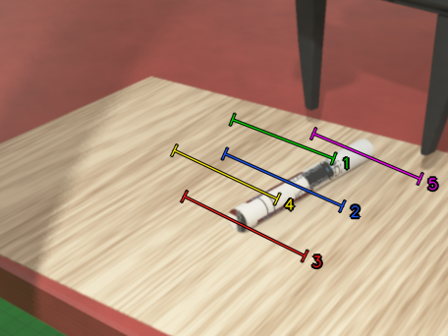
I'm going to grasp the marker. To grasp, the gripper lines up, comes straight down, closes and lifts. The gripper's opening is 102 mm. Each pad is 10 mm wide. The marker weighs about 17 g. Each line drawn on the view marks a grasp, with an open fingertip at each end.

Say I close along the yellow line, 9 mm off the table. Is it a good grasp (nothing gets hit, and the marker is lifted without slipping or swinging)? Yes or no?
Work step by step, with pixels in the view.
Open fingertips: (174, 150) and (277, 199)
Way in: a finger hits the marker at (274, 192).
Answer: No
